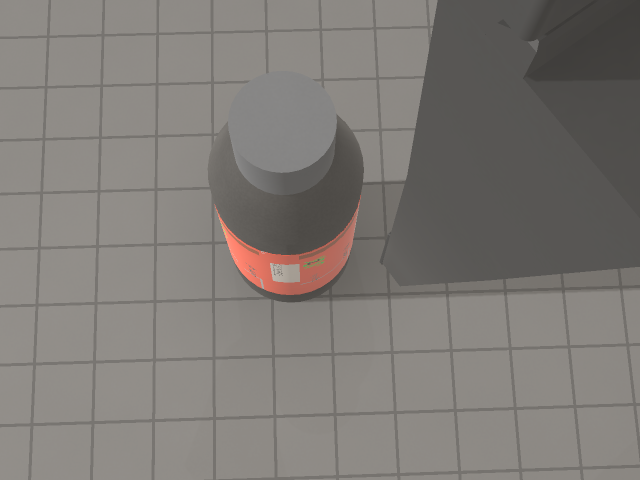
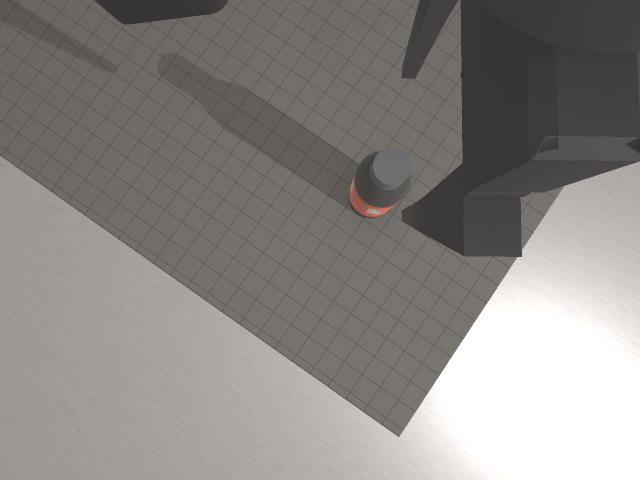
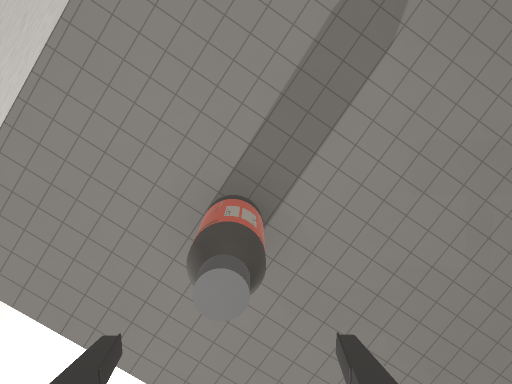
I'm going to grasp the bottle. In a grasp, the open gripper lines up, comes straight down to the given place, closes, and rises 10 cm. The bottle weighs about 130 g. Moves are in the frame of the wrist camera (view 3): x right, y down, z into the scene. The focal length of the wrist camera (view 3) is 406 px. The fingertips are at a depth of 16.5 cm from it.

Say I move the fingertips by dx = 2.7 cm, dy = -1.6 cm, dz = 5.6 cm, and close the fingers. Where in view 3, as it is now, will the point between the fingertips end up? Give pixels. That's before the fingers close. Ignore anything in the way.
(285, 275)

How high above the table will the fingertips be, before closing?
10.3 cm

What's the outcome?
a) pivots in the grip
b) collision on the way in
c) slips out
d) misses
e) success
b

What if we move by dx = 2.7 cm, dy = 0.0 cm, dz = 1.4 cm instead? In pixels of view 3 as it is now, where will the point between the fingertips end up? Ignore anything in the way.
(291, 331)

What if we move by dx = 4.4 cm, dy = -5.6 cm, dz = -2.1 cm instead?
(350, 208)

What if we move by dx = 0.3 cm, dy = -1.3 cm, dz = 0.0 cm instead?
(237, 311)

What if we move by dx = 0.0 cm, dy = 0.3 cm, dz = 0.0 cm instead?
(229, 350)

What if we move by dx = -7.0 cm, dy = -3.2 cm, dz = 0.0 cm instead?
(57, 265)

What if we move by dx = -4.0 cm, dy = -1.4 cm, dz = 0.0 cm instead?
(131, 309)

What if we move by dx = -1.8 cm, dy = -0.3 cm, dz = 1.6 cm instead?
(190, 323)
